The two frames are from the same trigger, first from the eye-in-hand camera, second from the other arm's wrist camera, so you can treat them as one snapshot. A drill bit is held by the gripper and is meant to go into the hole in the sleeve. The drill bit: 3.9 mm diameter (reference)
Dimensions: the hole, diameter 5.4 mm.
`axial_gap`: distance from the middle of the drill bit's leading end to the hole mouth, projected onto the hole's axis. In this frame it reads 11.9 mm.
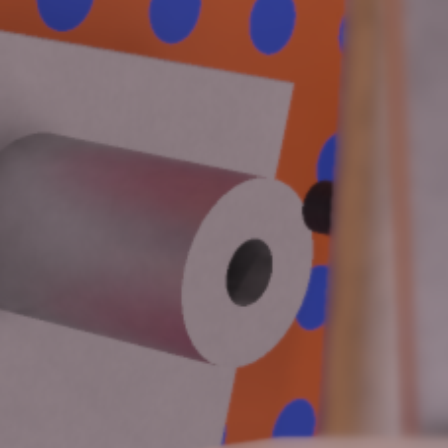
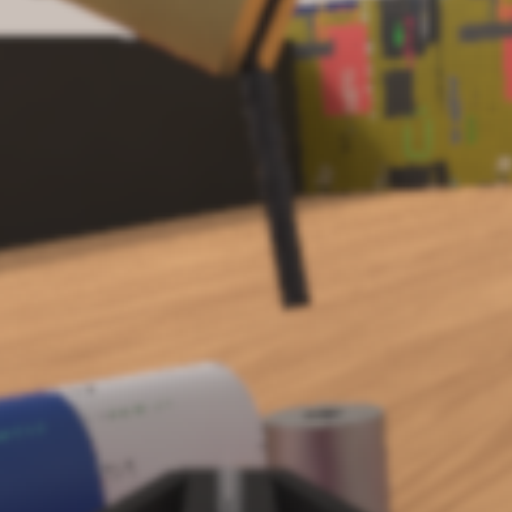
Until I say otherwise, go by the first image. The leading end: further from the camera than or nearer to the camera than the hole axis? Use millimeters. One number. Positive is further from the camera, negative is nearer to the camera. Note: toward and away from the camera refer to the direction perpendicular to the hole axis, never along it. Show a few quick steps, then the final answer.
The first image: leading end at (318, 205), hole at (249, 272)
The second image: leading end at (297, 308), hole at (323, 414)
Let g be the gap along the axis, d the offset away from the first image's camera, and s the offset downward in the first image
s ≈ -5.9 mm
In the first image it looks 3.5 mm out along the axis: 0.77 g + 0.63 d + 0.01 s = 3.5
In the second image it looks 13.5 mm out along the axis: 0.98 g - 0.12 d - 0.13 s = 13.5
Solving: g = 11.9 mm, d = -8.9 mm
=> -8.9
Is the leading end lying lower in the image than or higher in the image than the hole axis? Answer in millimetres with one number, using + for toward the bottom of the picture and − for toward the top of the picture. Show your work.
Leading end at (318, 205), hole at (249, 272)
Gap along the axis ≈ 11.9 mm
Pushed straight in, it lands at (195, 179)
Its miss has a component of 78.7 px toward the top of the picture
Scale that way ≈ 13.23 px/mm
Offset = 78.7 / 13.23 = 5.9 mm
=> -5.9
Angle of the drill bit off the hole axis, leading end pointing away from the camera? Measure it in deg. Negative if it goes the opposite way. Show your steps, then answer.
If it were straight, the drill bit would be seen about 52° from end-on
It's seen about 44° from end-on
Its rear end leans 52 - 44 = 8° nearer to the camera, so its leading end points further from the camera
=> 8
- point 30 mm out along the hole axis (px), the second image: (305, 162)
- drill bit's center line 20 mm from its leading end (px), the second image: (269, 149)
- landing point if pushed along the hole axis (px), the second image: (304, 401)
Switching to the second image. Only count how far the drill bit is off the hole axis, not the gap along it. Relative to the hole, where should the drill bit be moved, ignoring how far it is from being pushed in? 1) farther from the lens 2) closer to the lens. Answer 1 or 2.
2
